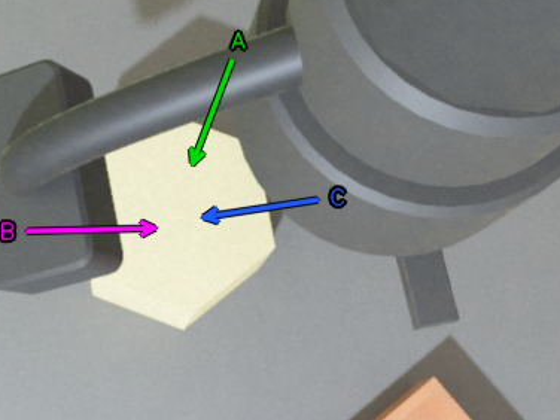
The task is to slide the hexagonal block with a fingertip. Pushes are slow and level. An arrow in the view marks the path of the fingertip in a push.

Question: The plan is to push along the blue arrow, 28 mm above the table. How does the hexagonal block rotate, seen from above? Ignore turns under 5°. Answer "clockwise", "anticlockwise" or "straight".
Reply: straight
